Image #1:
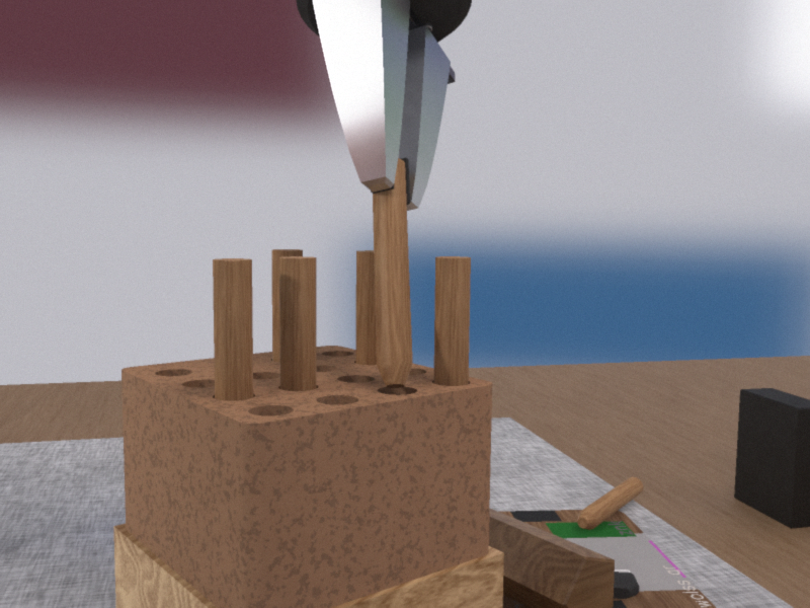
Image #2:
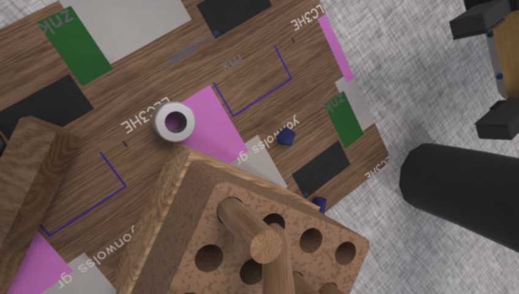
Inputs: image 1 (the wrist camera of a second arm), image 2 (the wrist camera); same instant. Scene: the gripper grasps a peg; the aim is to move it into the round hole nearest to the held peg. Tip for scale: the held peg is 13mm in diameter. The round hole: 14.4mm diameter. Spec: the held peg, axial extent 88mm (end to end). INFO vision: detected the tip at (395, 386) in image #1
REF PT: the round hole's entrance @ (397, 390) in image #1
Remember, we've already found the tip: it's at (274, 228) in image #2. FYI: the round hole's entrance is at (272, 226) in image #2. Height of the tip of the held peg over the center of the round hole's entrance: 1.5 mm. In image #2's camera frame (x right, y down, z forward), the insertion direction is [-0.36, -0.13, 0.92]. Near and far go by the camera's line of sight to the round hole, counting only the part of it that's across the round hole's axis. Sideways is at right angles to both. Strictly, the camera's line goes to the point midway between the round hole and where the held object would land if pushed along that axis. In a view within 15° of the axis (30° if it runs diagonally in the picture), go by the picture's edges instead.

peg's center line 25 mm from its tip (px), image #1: (393, 319)
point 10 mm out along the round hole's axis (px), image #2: (280, 233)
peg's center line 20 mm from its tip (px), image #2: (275, 252)
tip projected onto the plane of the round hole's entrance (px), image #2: (273, 227)
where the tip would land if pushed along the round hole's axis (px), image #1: (395, 390)
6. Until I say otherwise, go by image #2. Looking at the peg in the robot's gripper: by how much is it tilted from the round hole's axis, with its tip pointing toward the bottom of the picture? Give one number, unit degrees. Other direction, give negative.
-24
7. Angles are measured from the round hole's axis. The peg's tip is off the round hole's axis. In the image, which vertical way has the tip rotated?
Up
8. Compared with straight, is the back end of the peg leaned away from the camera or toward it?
Toward the camera
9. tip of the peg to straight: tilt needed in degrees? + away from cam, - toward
-7°
